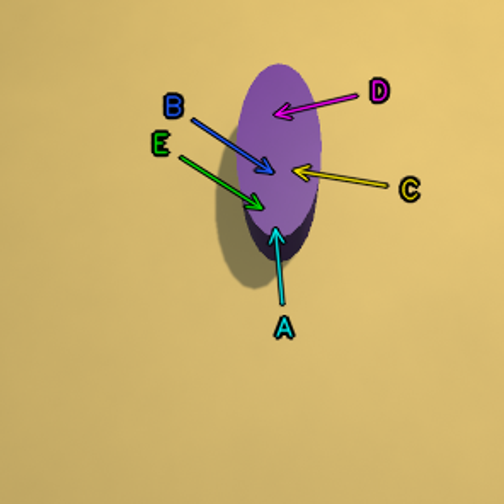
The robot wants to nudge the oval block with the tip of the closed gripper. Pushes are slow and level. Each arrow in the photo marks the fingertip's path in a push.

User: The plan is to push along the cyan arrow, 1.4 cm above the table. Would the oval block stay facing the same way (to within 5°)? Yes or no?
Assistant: Yes
